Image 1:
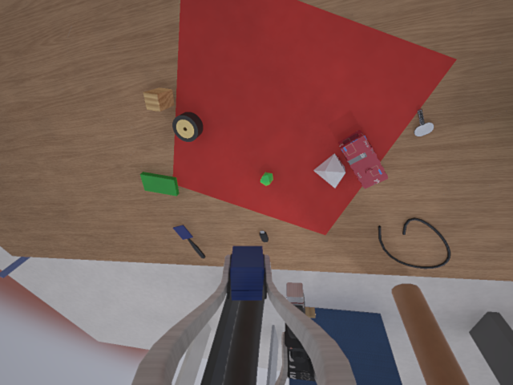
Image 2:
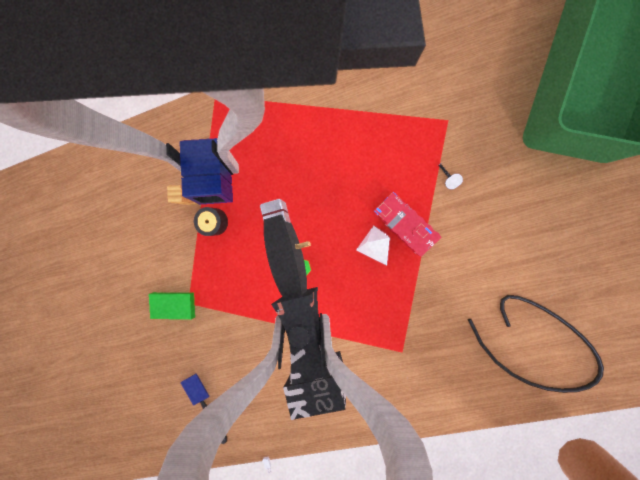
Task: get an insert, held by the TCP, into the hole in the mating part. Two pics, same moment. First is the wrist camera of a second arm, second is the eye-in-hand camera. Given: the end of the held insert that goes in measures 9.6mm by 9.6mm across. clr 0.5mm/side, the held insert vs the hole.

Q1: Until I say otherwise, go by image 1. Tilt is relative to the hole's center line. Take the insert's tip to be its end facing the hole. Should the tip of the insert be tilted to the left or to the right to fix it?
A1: The tip should be tilted to the right.
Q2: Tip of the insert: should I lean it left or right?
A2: Right.
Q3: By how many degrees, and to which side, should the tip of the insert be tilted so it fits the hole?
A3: 9.7° to the right
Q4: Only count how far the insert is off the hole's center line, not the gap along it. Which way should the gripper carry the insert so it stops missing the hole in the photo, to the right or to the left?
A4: It should carry it to the left.
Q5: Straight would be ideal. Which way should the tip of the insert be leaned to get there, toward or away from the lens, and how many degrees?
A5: Away from the lens, 1.7°
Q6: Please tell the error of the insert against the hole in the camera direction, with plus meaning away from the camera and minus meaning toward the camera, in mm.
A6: +6 mm
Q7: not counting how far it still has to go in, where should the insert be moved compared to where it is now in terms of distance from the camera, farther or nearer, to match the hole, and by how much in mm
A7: nearer, 6 mm
